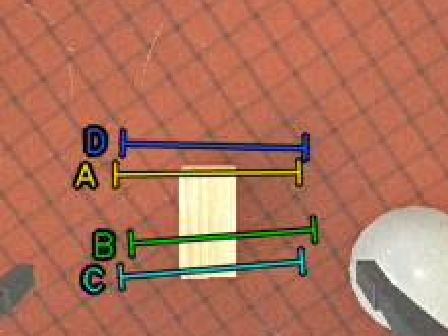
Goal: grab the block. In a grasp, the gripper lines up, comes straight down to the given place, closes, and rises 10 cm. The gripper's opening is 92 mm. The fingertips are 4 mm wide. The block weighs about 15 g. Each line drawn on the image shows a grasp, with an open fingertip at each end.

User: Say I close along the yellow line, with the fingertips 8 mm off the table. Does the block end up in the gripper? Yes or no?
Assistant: Yes
